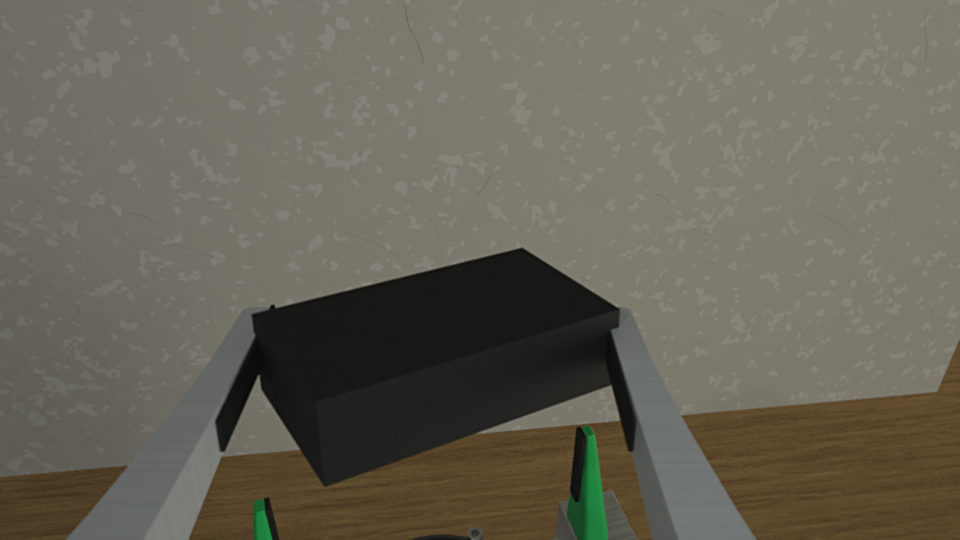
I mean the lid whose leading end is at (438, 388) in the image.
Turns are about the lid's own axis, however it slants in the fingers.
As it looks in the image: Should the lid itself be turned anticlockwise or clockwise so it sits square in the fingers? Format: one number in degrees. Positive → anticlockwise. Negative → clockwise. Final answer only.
-31

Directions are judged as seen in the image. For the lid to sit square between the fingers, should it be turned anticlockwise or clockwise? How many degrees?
31° clockwise
